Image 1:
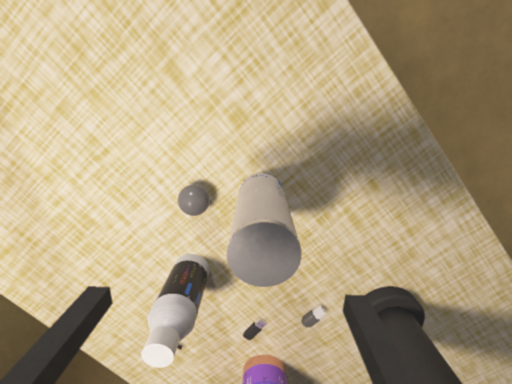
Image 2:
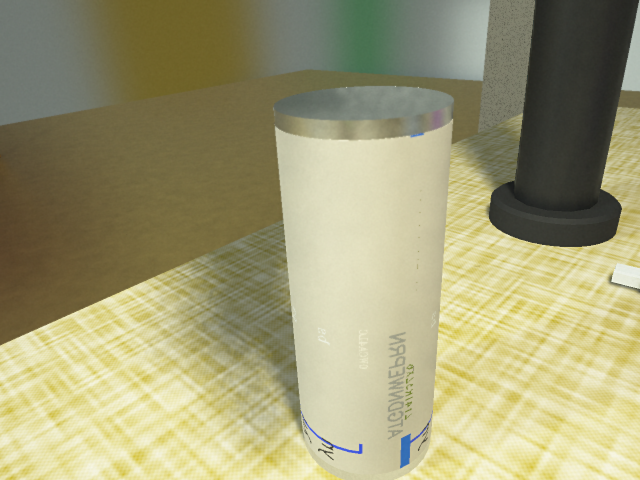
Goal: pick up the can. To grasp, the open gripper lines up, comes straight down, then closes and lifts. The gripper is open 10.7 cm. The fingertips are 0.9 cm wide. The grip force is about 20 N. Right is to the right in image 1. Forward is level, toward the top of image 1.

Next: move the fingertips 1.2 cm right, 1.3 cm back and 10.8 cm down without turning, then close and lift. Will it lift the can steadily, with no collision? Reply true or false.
true

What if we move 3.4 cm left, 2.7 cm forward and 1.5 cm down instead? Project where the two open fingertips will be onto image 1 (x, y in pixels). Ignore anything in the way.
[49, 226] and [270, 234]

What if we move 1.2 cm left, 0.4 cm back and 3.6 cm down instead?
[126, 257] and [304, 263]

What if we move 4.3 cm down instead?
[149, 245] and [320, 250]

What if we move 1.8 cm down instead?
[131, 269] and [332, 276]

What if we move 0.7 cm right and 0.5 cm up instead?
[122, 301] and [362, 309]

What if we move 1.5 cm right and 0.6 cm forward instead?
[142, 283] and [376, 290]

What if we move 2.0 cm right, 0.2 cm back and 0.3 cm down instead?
[158, 292] and [381, 300]

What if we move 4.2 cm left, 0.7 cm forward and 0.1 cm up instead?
[15, 282] and [252, 290]
